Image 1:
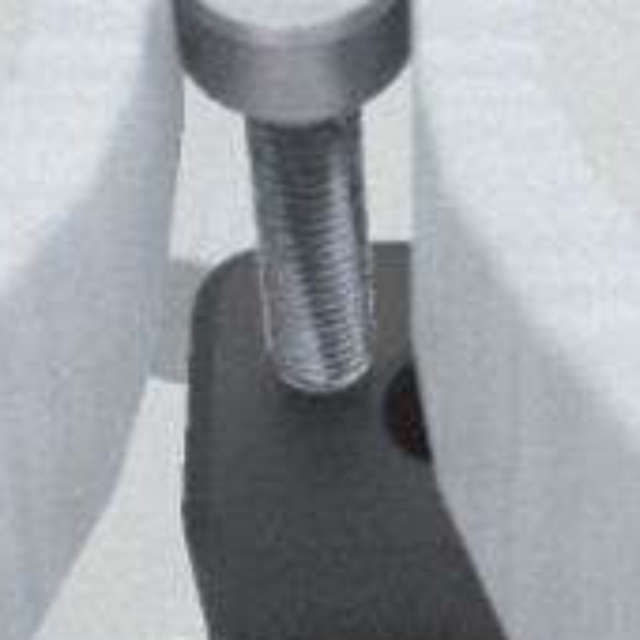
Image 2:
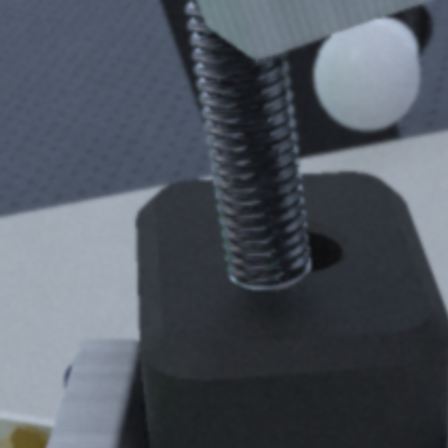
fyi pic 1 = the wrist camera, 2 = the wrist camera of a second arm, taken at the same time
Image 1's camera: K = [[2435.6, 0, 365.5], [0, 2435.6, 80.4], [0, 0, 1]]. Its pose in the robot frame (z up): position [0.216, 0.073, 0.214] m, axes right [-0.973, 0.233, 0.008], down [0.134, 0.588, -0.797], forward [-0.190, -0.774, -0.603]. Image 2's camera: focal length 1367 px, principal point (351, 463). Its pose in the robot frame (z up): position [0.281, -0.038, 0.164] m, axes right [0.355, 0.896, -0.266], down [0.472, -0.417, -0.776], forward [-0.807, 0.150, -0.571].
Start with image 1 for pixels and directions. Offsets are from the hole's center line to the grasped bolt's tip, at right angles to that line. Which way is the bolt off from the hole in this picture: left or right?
left

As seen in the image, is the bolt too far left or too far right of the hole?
Too far left

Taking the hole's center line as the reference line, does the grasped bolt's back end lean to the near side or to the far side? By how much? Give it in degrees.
5.0° to the far side

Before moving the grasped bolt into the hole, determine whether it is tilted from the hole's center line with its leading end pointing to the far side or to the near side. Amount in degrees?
5.0° to the near side

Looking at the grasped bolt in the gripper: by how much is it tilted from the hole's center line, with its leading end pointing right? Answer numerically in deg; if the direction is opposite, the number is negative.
-1.3

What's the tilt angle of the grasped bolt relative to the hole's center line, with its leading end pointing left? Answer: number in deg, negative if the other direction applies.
1.3

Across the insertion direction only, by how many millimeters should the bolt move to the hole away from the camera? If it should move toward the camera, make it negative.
-3 mm
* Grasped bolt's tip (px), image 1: (321, 351)
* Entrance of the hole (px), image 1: (446, 401)
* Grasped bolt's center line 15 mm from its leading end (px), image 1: (307, 175)
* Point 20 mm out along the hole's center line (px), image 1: (437, 194)
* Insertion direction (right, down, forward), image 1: [0.05, 0.61, 0.79]
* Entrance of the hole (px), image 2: (294, 246)
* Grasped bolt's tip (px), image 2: (270, 272)
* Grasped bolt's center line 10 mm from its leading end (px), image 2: (251, 139)
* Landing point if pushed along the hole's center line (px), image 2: (271, 294)
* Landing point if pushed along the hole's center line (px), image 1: (323, 367)

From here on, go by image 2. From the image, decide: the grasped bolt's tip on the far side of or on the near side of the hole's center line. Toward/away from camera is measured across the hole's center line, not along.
Near side

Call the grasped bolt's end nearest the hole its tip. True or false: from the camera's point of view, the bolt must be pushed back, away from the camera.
True
